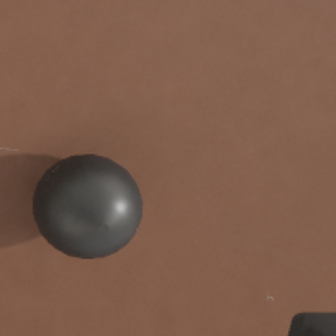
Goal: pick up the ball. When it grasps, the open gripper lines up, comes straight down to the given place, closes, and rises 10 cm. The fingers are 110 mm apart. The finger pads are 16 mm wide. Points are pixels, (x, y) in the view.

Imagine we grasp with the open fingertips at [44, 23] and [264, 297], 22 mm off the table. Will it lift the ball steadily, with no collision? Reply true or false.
false
